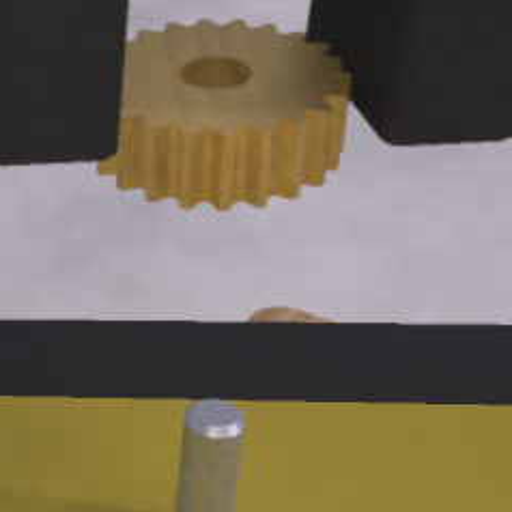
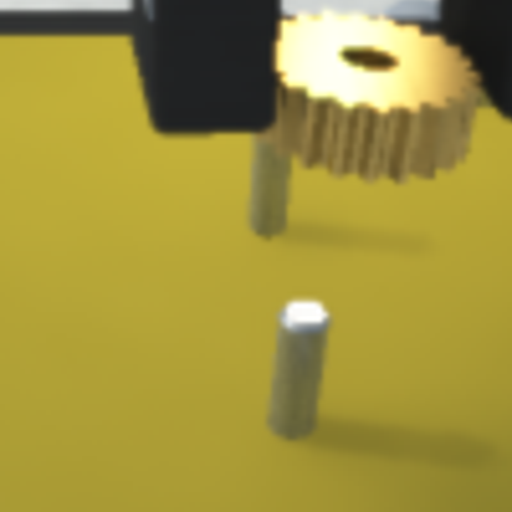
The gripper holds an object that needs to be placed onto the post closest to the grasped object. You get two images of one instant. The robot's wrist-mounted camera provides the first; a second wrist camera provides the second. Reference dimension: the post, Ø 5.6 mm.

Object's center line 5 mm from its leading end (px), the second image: (365, 78)
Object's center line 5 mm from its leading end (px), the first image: (214, 93)
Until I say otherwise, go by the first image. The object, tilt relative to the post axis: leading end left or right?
Right
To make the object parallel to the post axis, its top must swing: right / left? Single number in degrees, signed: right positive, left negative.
2.6
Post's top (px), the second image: (305, 312)
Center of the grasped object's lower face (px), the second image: (357, 127)
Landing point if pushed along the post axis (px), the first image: (186, 375)
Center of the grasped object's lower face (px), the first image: (211, 144)
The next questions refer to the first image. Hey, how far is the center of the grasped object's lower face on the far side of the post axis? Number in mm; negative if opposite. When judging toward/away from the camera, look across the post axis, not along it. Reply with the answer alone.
5.0
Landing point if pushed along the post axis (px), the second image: (329, 344)
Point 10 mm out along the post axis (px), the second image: (314, 234)
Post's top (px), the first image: (216, 412)
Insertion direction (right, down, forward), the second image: [0.04, 0.85, 0.53]
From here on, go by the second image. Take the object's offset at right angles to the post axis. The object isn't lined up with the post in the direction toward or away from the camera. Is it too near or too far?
Too near
